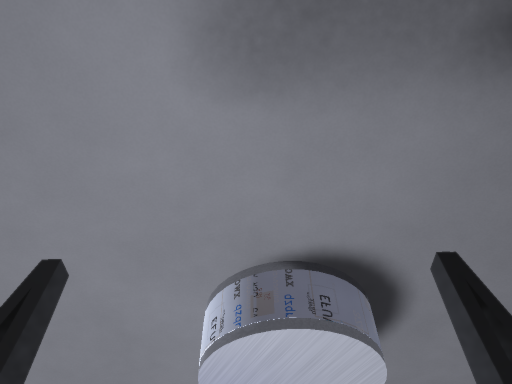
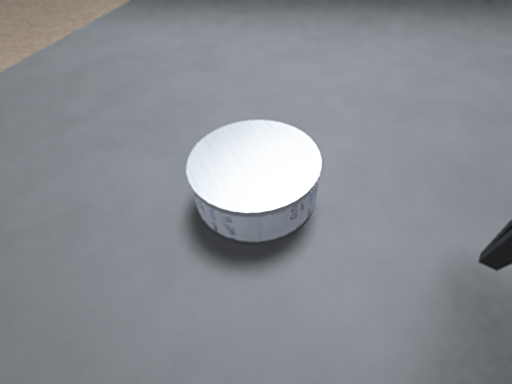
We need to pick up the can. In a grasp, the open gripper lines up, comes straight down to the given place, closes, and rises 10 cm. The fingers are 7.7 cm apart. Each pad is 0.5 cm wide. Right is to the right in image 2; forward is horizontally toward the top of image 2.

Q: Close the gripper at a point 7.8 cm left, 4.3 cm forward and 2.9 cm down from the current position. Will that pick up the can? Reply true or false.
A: false
